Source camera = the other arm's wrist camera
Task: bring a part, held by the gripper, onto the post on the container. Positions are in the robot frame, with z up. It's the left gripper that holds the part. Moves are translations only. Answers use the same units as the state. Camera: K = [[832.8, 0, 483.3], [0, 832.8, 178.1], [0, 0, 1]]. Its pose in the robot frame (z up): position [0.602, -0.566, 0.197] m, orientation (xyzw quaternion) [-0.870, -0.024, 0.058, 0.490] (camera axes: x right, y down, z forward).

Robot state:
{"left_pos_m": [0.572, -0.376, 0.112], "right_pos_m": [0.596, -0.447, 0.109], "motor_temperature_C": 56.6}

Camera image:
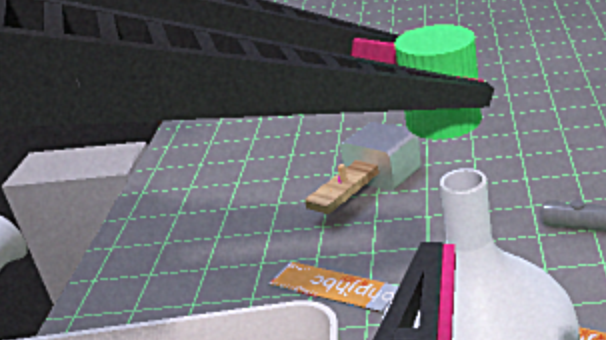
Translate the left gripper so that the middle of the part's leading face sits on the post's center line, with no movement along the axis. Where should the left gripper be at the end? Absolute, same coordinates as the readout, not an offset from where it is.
[0.575, -0.374, 0.112]
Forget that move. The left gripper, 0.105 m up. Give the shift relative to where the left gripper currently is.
[0.000, 0.000, 0.105]
